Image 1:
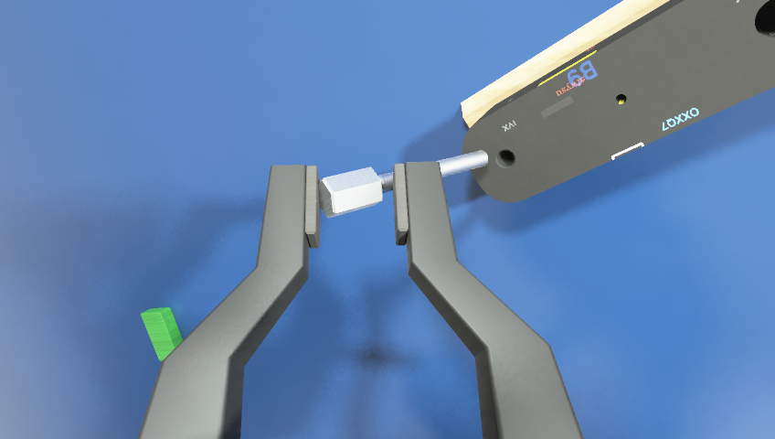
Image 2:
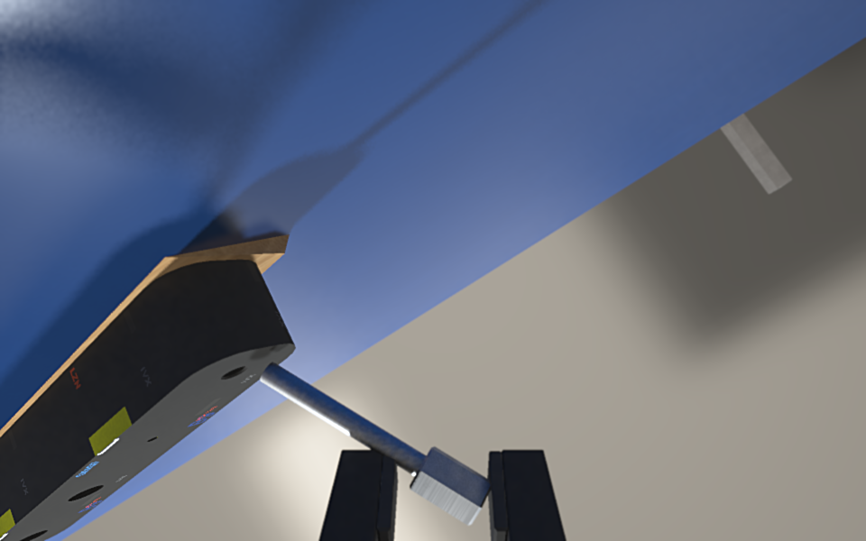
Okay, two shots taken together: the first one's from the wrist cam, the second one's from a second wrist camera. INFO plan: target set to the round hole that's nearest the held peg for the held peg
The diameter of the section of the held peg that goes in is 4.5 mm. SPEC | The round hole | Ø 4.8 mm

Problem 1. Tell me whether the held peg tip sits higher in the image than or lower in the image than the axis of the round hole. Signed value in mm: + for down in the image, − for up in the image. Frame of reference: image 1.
0
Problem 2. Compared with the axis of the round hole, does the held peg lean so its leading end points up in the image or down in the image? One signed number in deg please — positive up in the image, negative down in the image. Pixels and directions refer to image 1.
-0.6
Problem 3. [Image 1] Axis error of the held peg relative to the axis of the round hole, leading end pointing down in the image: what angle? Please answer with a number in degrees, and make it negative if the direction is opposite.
0.6
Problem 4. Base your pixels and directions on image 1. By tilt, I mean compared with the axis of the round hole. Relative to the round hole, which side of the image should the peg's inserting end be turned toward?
Left
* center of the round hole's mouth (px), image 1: (505, 158)
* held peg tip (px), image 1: (482, 158)
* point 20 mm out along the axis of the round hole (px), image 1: (486, 185)
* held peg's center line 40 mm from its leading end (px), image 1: (359, 189)
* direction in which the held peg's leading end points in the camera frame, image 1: [0.83, -0.25, 0.49]
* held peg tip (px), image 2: (267, 371)
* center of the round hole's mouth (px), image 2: (234, 372)
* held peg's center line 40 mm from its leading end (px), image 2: (439, 477)
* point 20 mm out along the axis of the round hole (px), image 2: (275, 465)
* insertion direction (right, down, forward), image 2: [-0.47, -0.85, 0.25]
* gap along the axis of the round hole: 3 mm
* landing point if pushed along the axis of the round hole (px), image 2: (261, 359)
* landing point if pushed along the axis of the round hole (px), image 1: (485, 154)
